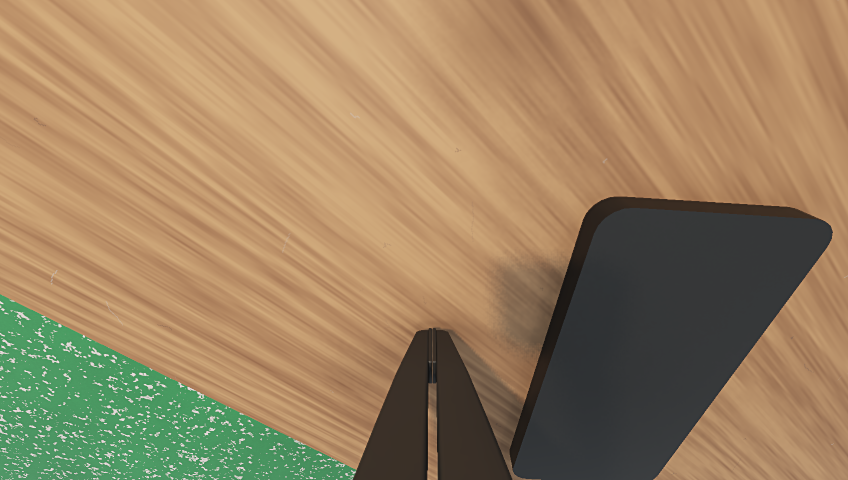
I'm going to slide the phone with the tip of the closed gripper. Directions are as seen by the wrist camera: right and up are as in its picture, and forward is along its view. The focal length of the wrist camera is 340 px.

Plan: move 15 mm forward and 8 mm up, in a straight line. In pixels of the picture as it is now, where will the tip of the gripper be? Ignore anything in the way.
(432, 306)

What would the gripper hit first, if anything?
The table

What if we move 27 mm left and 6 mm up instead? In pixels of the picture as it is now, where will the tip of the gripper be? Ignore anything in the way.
(355, 321)
